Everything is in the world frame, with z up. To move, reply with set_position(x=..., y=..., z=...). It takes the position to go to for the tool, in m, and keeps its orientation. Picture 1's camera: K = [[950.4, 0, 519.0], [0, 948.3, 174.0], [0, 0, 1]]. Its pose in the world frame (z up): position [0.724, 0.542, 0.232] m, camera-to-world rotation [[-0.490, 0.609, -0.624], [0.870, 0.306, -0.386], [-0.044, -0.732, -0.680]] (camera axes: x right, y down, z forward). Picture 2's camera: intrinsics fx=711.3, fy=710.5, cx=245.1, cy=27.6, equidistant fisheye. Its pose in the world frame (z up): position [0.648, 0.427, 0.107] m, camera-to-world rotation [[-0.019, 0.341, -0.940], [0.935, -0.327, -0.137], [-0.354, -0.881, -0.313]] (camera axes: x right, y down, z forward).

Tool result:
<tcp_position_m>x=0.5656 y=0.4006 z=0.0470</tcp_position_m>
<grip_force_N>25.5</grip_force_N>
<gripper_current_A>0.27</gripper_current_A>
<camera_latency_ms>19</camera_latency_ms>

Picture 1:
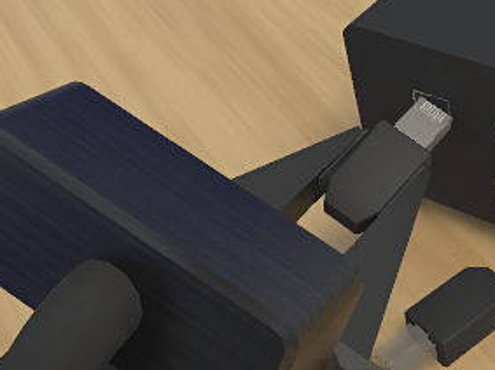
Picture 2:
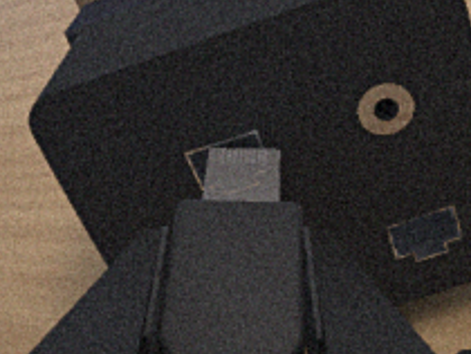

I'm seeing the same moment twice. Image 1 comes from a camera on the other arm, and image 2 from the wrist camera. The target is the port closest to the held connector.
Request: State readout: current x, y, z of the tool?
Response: x=0.5656 y=0.4006 z=0.0470
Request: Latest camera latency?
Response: 19 ms
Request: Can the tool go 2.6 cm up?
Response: set_position(x=0.5656, y=0.4006, z=0.0730)
